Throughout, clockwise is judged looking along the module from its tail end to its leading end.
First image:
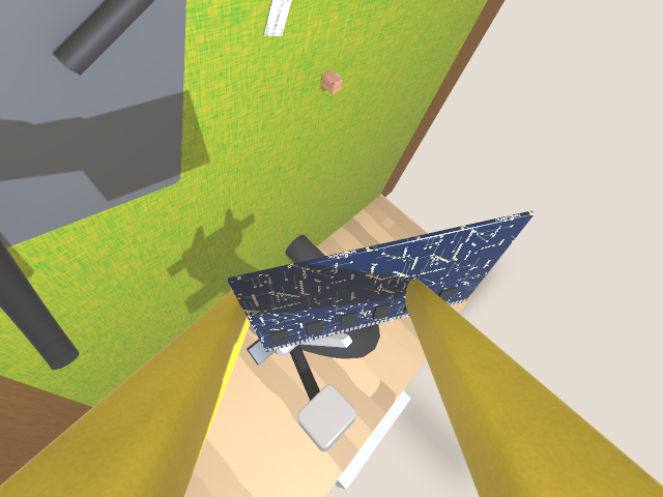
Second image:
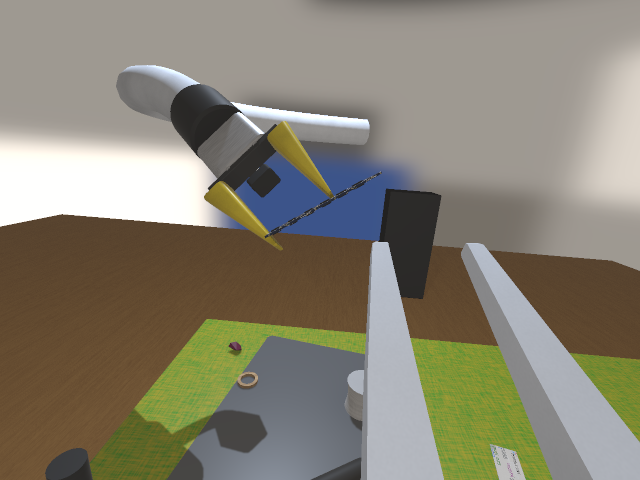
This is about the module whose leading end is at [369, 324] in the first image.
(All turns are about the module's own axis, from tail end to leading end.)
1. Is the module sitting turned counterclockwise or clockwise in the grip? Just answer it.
Counterclockwise
